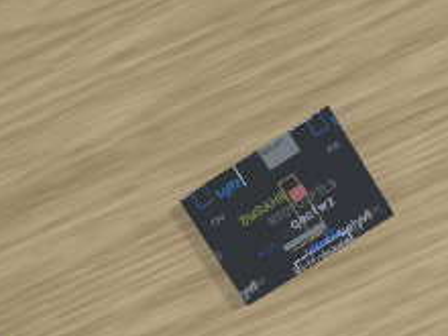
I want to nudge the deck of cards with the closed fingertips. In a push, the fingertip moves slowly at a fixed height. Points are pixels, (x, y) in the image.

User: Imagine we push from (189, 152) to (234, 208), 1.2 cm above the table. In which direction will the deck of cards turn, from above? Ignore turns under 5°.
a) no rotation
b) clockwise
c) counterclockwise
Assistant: c
